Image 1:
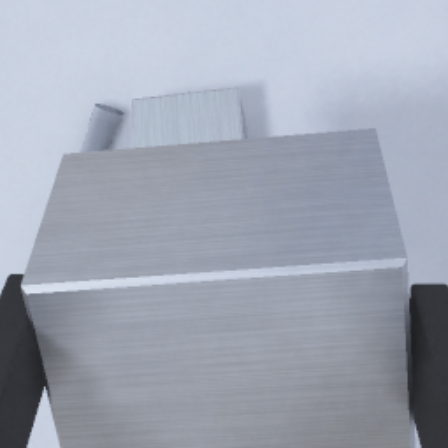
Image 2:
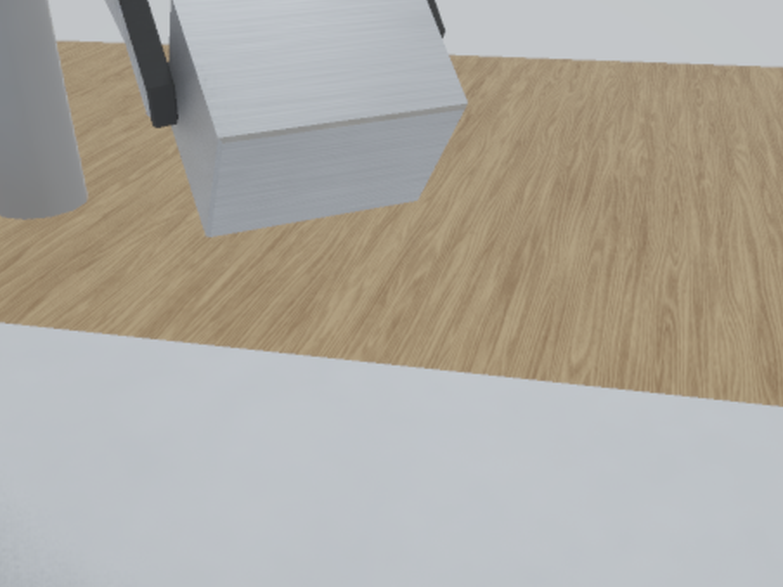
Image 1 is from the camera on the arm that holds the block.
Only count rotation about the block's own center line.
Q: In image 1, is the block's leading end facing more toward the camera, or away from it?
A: away
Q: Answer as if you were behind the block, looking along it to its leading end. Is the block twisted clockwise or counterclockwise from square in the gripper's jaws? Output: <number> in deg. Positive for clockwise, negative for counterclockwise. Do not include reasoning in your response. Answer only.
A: -7
